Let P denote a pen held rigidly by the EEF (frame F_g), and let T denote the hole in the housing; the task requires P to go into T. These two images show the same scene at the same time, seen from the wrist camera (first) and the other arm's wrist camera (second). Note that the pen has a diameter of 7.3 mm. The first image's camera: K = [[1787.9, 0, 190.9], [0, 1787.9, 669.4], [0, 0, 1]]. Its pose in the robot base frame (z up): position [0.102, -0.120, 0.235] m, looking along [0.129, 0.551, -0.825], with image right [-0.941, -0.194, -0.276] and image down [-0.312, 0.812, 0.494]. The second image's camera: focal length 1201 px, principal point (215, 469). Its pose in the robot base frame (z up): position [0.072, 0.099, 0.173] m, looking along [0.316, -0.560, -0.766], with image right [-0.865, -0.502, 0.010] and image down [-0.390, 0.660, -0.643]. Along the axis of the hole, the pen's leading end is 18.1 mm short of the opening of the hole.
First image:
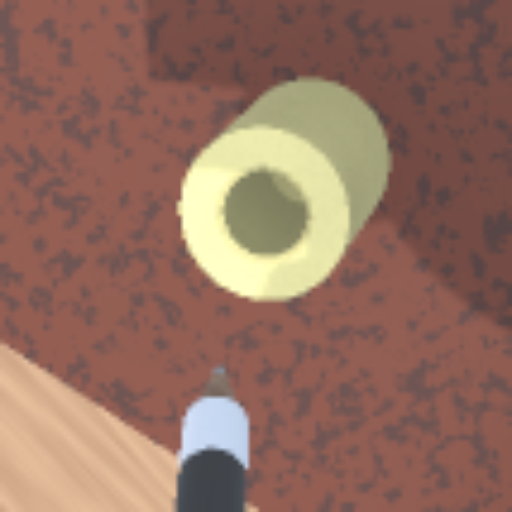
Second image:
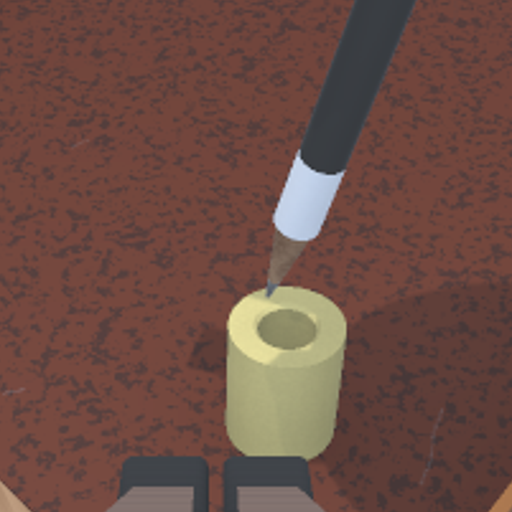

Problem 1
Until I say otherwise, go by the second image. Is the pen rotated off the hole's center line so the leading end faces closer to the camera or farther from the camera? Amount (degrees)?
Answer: farther, 5°
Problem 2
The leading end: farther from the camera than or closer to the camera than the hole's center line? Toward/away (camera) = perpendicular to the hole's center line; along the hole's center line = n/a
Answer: closer
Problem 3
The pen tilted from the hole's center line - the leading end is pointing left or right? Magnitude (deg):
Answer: left, 13°
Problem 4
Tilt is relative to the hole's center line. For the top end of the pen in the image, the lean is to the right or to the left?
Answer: right
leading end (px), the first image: (219, 367)
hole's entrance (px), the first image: (263, 215)
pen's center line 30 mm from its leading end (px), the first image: (212, 479)
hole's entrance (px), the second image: (287, 325)
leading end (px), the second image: (267, 296)
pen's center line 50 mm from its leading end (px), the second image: (369, 41)
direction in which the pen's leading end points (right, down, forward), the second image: [-0.23, 0.55, 0.80]
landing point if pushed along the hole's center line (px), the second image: (263, 373)
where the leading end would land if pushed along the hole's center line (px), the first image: (257, 317)
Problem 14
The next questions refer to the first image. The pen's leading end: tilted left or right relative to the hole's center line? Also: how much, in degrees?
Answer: left, 14°
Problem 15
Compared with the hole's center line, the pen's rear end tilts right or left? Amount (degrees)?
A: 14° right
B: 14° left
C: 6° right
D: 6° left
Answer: A
